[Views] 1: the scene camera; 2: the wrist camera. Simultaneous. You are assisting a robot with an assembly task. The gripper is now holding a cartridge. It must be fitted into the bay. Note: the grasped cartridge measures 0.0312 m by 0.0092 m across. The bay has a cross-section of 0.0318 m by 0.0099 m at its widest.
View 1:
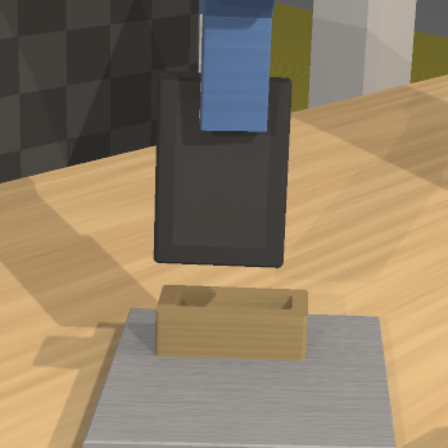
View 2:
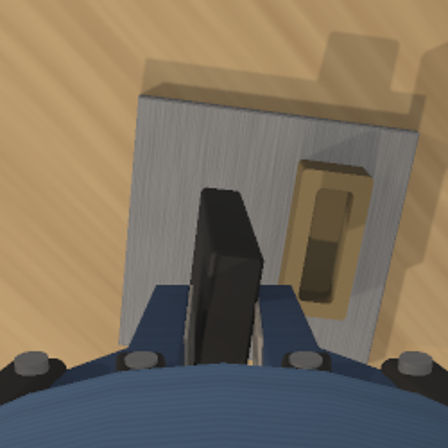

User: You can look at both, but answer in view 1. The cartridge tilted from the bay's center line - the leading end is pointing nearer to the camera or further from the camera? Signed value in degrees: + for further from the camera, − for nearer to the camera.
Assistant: -3.8
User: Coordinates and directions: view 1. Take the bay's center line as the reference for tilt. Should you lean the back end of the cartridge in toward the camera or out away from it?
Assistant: toward
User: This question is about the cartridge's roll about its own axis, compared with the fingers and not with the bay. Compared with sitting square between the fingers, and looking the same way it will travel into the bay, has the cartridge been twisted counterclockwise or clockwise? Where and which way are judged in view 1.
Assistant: clockwise
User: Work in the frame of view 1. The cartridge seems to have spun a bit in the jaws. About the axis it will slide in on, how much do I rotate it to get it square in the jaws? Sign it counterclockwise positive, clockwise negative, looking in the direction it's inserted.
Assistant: 7.4°
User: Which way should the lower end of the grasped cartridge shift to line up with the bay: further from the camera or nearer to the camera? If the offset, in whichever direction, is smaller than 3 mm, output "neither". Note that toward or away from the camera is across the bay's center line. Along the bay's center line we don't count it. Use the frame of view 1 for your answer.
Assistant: Further
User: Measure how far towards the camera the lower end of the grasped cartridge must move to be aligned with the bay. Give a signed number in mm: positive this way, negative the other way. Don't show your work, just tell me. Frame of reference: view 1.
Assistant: -30.0
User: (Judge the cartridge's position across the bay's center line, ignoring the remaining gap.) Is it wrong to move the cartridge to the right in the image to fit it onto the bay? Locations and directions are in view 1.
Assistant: No
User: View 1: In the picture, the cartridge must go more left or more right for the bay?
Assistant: More right
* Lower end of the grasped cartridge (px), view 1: (219, 260)
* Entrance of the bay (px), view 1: (234, 300)
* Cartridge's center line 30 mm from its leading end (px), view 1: (223, 141)
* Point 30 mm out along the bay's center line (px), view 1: (237, 197)
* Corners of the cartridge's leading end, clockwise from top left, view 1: (160, 253), (280, 258), (280, 268), (156, 263)
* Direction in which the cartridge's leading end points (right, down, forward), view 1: [-0.07, 0.97, 0.22]
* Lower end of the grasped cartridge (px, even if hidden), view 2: (213, 253)
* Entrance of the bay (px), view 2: (325, 247)
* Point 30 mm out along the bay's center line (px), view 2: (342, 287)
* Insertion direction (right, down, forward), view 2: [0.00, -0.38, 0.92]
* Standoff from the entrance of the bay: 23.7 mm
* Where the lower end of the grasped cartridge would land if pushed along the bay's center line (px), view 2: (214, 225)
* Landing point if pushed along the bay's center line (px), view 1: (216, 348)
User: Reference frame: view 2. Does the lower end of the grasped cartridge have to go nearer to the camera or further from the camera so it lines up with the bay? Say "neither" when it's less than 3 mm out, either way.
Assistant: Further
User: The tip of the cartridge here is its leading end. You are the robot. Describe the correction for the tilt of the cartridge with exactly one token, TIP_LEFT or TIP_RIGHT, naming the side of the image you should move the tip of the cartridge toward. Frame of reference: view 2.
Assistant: TIP_RIGHT
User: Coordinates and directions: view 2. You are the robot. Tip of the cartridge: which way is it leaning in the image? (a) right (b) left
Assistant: b
